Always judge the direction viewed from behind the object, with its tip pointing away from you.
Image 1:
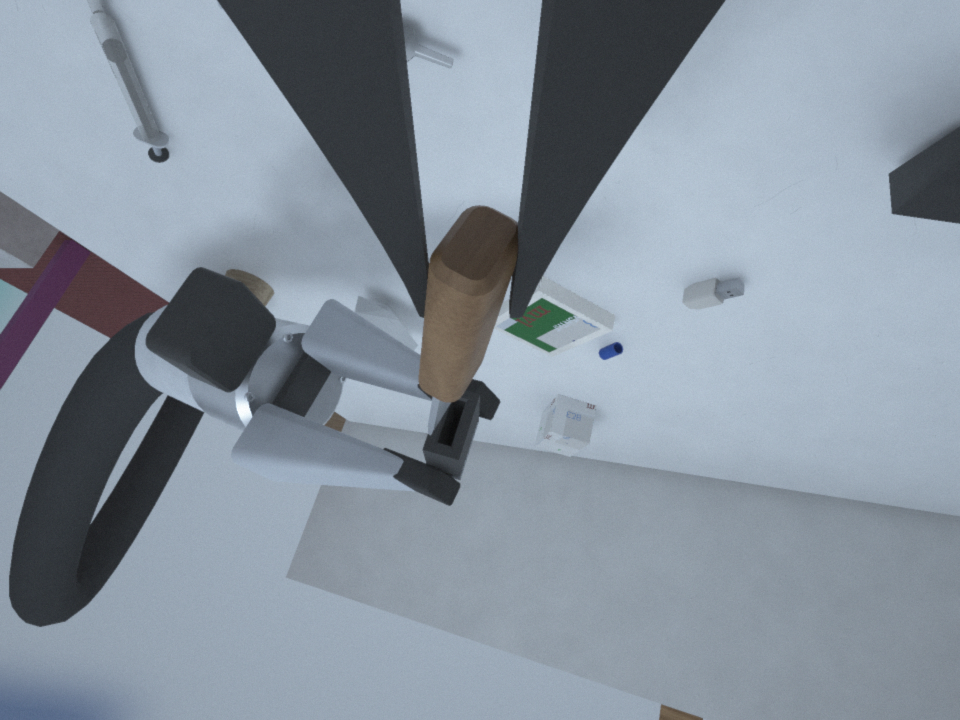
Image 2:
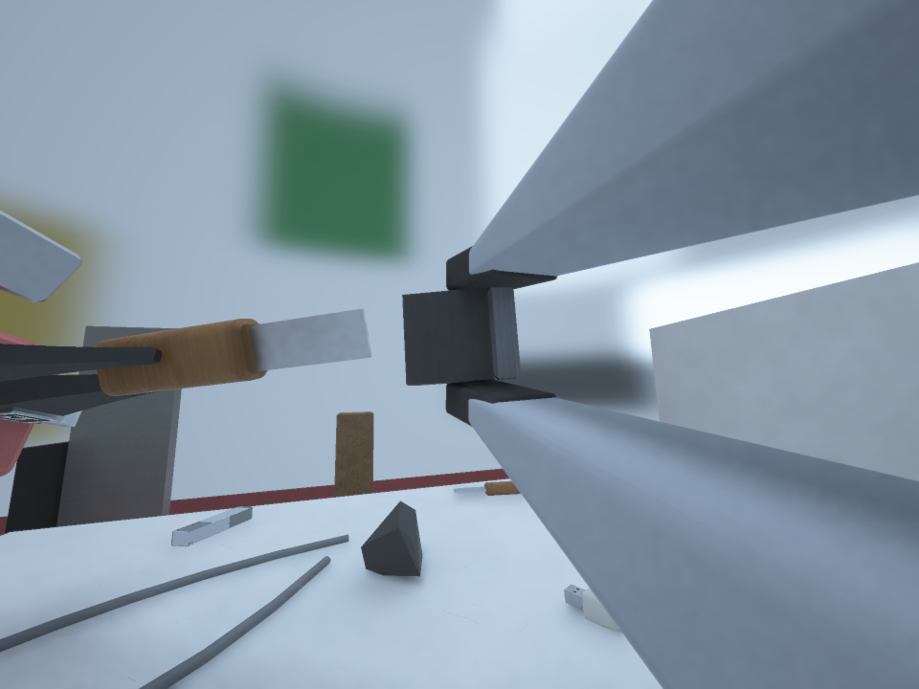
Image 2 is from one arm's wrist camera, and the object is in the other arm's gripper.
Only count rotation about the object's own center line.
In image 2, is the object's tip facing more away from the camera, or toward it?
Toward
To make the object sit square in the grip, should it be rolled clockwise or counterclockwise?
Counterclockwise
